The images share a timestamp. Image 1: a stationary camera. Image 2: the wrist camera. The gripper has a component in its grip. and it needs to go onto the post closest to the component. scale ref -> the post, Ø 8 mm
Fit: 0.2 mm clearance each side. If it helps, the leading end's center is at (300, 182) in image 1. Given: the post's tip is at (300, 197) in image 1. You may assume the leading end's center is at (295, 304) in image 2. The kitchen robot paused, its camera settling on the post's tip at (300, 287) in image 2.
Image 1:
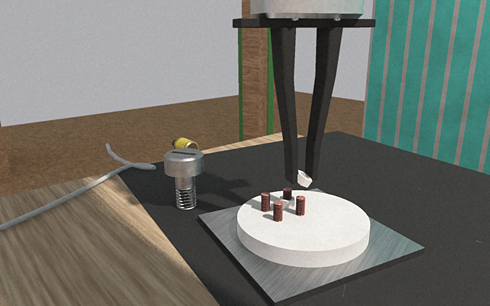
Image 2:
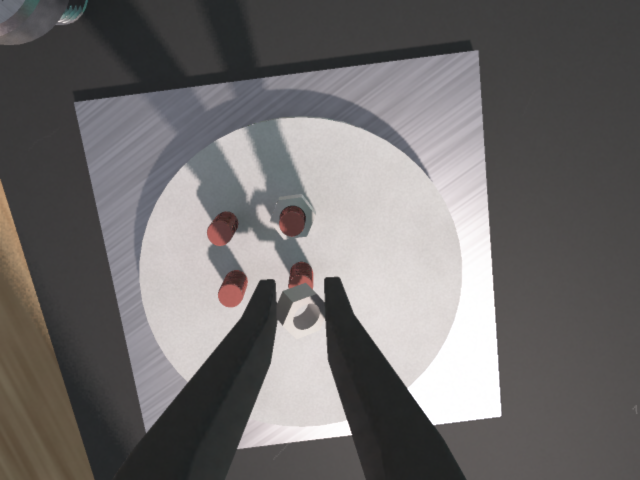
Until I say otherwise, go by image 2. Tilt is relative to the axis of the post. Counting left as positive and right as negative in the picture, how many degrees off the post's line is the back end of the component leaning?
-29.3°
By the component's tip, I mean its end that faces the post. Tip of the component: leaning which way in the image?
Left
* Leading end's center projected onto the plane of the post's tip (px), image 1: (299, 197)
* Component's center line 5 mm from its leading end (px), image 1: (303, 177)
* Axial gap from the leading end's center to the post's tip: 14 mm
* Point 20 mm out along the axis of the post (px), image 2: (299, 309)
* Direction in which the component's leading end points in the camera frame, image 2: [-0.49, -0.41, 0.76]
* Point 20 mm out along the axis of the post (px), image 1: (301, 174)
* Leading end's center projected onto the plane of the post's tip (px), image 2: (296, 289)
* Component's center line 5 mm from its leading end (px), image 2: (303, 313)
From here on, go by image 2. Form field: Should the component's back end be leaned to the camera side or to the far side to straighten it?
The back end should be leaned 12.7° to the camera side.
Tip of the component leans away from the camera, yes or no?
No
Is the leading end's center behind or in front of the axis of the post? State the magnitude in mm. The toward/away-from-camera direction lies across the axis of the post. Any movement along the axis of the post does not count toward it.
1 mm behind
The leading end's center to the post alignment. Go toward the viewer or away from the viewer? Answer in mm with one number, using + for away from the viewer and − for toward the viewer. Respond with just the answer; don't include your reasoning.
-1
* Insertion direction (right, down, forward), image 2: [-0.02, -0.23, 0.97]
